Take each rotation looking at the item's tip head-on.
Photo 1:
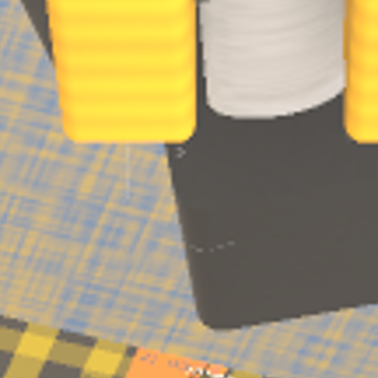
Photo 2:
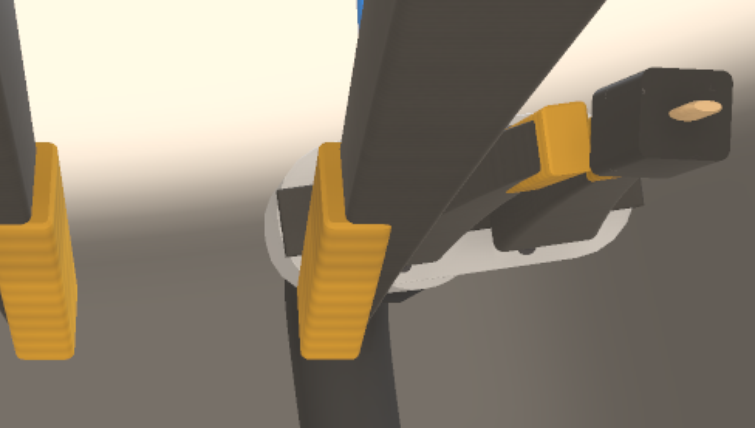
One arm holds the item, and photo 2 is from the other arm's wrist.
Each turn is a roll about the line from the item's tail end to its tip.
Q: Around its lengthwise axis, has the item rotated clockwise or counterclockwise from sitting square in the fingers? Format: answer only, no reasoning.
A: clockwise
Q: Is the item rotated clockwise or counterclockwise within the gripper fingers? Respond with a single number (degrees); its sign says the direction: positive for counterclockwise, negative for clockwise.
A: -10
